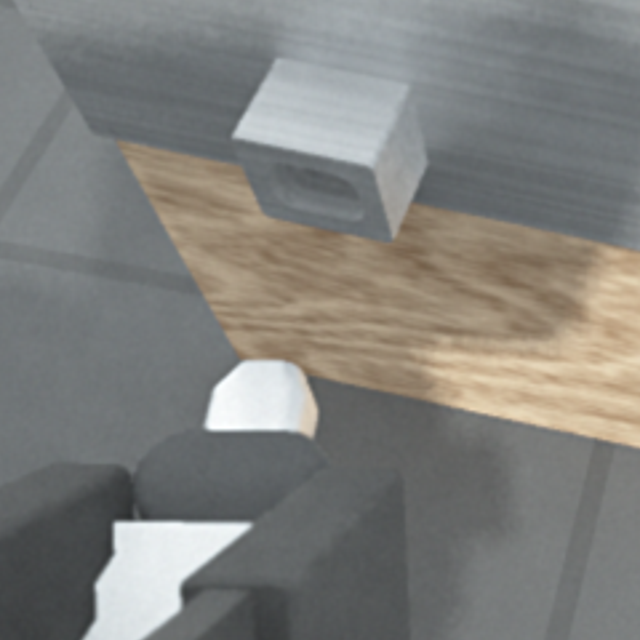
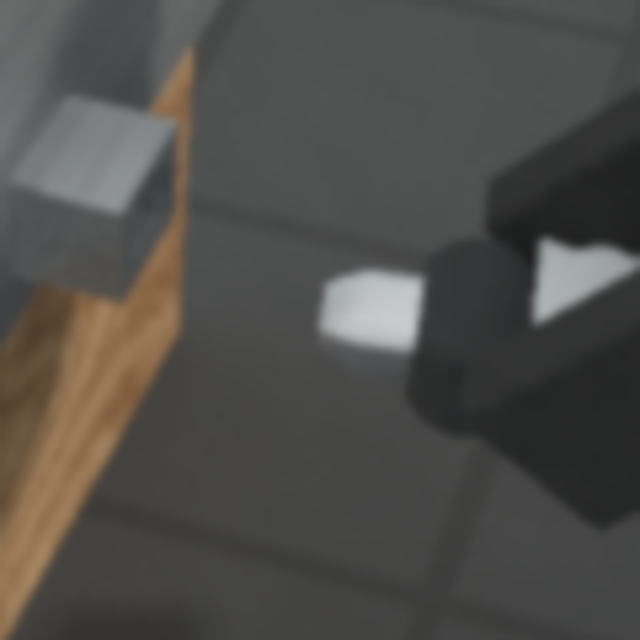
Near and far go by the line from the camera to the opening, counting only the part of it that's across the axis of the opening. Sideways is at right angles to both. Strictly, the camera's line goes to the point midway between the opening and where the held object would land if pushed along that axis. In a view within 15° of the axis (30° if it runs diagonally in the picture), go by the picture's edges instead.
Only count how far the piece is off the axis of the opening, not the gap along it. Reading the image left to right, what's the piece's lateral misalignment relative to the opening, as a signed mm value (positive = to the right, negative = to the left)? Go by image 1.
+3.9 mm

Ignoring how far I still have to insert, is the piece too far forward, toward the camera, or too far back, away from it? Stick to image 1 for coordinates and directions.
It's too far back.

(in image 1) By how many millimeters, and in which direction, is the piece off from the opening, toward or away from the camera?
6.3 mm away from the camera

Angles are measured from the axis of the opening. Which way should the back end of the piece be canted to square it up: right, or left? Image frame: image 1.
It should be canted left.

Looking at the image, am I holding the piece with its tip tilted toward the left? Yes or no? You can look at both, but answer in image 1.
Yes
